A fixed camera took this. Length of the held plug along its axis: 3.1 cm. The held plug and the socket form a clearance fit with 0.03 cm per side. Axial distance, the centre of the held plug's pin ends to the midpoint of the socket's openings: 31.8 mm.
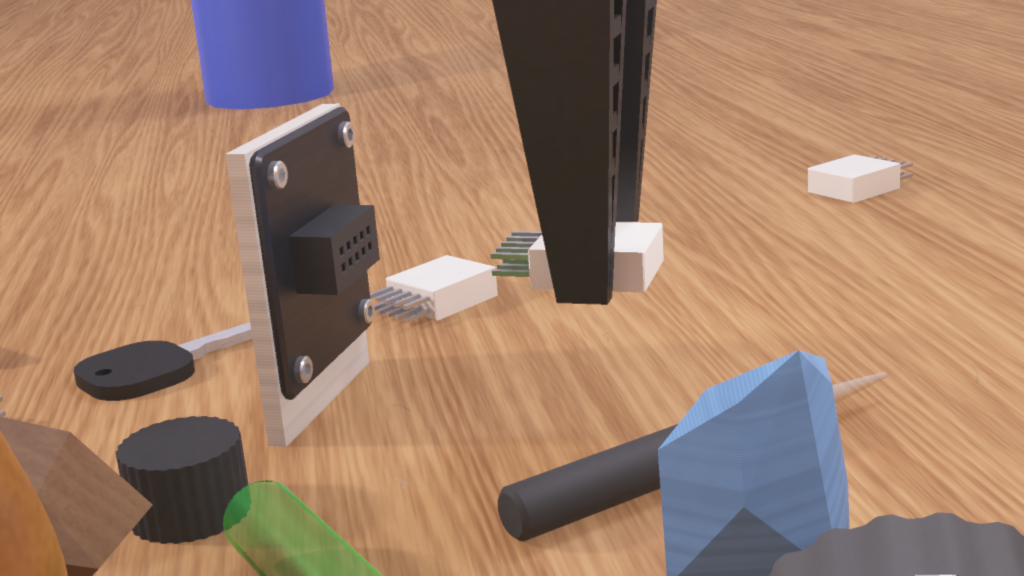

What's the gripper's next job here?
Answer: It's lined up and straight, so slide it straight in.

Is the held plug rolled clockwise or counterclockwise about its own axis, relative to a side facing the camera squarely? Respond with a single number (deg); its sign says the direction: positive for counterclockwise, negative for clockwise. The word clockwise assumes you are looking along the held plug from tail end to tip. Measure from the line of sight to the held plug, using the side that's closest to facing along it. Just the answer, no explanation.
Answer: 19
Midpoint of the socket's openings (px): (356, 248)
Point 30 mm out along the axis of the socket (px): (494, 252)
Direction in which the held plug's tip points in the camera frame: [-0.96, -0.04, 0.29]
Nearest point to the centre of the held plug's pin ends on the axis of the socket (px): (502, 252)
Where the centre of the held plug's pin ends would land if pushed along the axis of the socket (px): (356, 249)
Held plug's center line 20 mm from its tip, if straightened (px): (599, 255)
